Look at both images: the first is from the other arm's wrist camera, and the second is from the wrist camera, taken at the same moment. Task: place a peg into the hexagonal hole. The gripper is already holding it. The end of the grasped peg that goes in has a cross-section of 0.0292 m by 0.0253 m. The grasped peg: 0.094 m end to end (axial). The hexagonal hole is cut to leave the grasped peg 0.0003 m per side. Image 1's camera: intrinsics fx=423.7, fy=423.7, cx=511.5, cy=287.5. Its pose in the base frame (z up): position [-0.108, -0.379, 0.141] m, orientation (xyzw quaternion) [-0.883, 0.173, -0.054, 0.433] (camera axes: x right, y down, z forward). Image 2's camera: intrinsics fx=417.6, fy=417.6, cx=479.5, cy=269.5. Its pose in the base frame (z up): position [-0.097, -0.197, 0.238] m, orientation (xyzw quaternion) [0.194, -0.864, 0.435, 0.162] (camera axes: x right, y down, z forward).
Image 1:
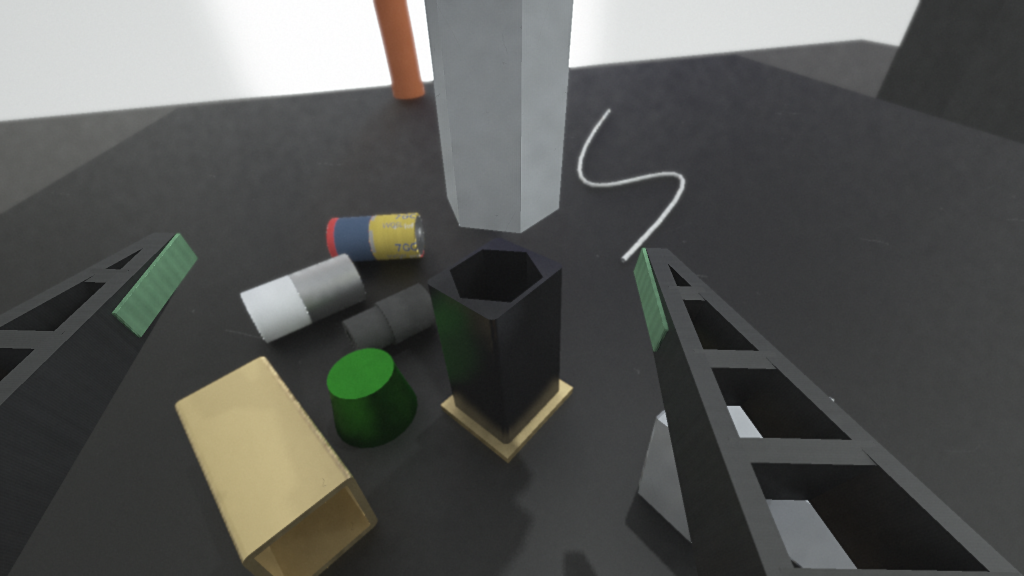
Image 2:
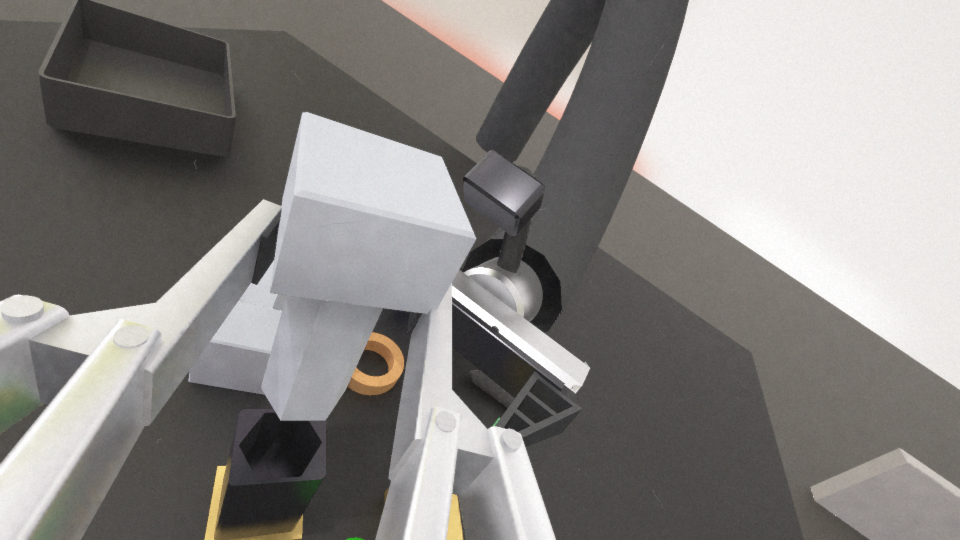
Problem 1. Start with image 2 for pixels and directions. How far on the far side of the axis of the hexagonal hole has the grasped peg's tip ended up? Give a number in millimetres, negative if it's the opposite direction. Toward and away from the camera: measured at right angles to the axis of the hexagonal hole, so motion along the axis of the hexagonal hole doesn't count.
8.1
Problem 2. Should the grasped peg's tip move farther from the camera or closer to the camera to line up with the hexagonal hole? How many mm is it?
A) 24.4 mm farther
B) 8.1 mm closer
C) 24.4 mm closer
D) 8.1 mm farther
B
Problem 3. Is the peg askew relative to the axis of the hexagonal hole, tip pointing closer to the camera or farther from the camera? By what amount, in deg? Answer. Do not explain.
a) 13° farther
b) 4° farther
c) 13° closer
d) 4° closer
d
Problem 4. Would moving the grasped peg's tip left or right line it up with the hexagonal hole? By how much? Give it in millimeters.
left, 0.4 mm
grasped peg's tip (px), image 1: [501, 203]
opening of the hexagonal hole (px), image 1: [495, 273]
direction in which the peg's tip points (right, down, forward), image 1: [0.01, 0.75, 0.66]
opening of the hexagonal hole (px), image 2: [282, 443]
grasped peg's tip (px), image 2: [304, 389]
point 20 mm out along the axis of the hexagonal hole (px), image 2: [292, 418]
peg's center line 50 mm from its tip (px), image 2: [340, 293]
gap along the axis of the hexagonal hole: 27.4 mm
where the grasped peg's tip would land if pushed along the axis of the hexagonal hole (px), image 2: [290, 424]
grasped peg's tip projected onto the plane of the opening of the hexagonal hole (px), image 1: [508, 287]
